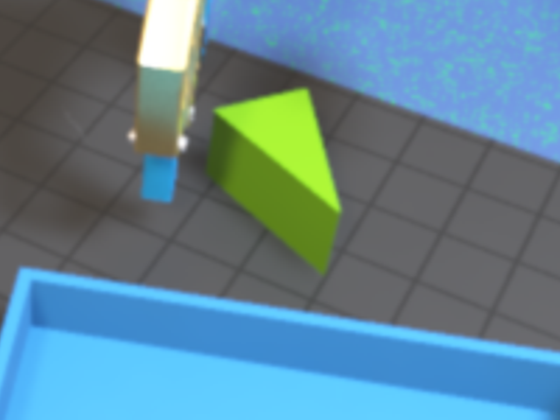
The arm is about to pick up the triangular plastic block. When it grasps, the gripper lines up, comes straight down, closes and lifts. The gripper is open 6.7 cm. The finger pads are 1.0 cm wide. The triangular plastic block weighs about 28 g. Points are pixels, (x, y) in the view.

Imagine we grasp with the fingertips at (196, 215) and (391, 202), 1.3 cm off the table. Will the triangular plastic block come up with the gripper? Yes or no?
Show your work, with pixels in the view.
Way in: clear.
The fingers overlap it by 1.8 cm from their tips.
Width at the pads: 1.5 cm
Once gripped, the pads press on it about 15° from head-on.
Weight: about 28 g
Center of mass: (279, 167), 1.8 cm horizontally from the middle of where it's gripped
The pads can hold that.
Answer: Yes
